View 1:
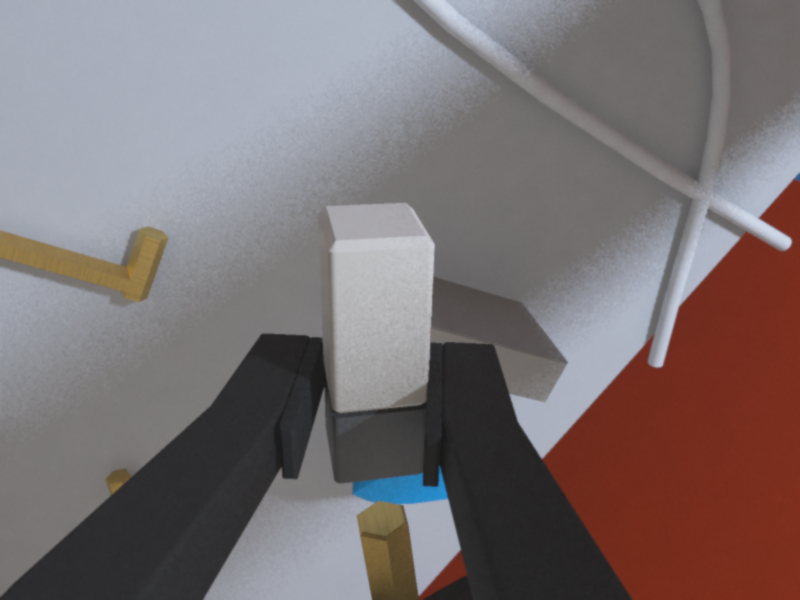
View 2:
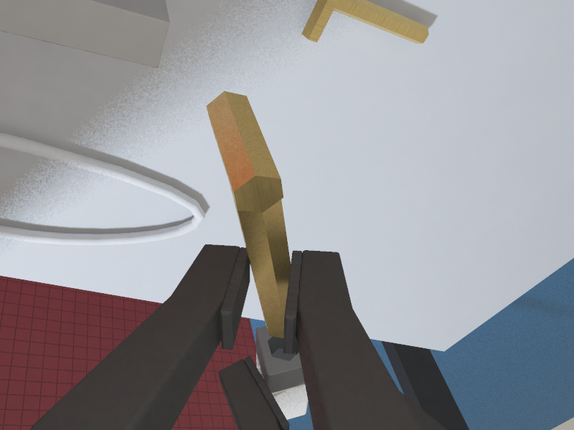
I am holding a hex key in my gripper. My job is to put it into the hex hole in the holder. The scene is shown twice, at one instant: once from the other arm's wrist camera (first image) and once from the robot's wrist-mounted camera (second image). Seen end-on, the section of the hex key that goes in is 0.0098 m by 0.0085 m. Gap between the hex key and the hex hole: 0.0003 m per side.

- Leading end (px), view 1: [381, 517]
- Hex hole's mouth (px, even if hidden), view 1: [372, 448]
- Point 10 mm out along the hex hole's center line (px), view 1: [372, 494]
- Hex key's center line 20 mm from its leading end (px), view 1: [394, 596]
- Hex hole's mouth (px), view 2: [284, 345]
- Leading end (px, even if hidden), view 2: [282, 324]
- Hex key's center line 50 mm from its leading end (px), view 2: [258, 204]
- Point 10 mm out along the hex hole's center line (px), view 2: [285, 327]
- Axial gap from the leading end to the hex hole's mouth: 15 mm
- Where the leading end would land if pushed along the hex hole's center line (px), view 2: [280, 349]
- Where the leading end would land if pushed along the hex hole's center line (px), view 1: [382, 451]
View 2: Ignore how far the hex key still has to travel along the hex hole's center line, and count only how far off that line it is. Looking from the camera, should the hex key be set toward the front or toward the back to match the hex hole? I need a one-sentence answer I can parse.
It should be set toward the back.
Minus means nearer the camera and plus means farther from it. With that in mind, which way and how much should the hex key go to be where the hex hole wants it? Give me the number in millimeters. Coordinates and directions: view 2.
+1 mm
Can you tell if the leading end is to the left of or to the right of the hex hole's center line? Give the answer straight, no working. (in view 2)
Left
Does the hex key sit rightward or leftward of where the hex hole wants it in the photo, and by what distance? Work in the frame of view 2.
Leftward, 1 mm
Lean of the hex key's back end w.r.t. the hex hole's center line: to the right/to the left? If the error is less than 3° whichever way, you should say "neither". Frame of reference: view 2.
Left
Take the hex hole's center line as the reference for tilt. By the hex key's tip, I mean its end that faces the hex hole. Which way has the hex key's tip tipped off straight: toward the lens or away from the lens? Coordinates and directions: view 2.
Away from the lens, by 3°.
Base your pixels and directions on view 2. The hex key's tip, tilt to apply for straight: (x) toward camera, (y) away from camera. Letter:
x
